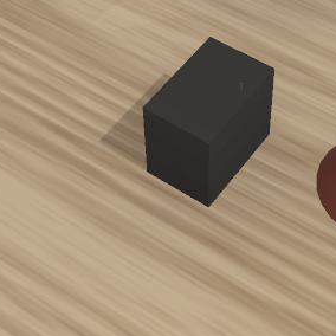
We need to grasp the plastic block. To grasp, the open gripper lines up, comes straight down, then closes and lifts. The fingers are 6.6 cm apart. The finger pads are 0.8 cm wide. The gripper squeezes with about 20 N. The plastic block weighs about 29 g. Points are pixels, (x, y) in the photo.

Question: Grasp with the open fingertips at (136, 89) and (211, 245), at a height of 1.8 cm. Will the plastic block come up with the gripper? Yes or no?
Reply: No
